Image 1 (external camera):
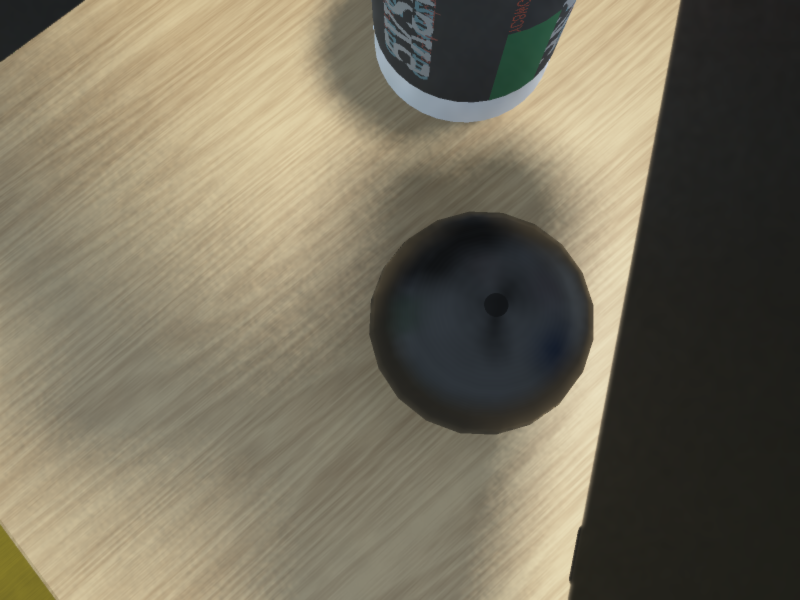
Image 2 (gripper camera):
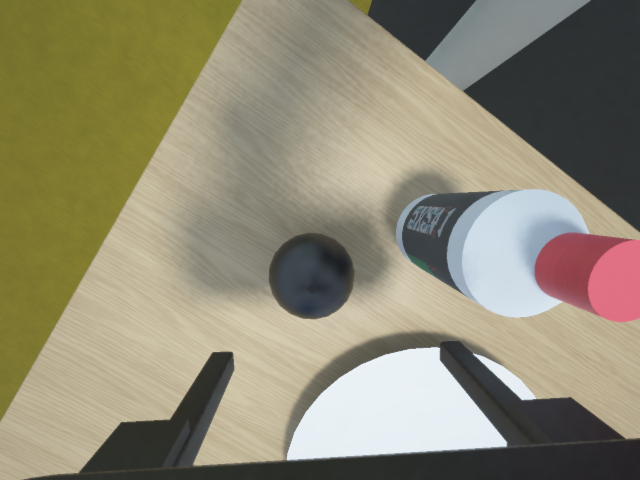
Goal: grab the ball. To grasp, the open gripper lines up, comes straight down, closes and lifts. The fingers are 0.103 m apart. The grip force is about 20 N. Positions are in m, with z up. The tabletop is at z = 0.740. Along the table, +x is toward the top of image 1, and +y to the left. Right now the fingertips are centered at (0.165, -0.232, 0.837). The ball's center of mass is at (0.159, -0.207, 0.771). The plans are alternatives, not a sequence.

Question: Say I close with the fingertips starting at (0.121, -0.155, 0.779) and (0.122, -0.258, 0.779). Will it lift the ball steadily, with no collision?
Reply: No

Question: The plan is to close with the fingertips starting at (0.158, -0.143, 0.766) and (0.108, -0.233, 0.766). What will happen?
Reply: A finger catches its edge, and pushes it aside.

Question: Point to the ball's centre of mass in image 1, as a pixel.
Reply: (479, 322)

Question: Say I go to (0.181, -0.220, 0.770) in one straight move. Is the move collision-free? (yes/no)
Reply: no

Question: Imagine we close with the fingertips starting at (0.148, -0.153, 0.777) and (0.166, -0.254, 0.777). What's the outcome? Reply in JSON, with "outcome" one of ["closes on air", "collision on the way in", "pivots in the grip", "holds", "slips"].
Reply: {"outcome": "holds"}

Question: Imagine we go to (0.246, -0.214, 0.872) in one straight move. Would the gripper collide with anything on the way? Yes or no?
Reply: No

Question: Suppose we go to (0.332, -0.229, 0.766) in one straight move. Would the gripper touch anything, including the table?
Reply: Yes

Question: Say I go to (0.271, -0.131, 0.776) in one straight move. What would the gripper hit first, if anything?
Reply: The bottle
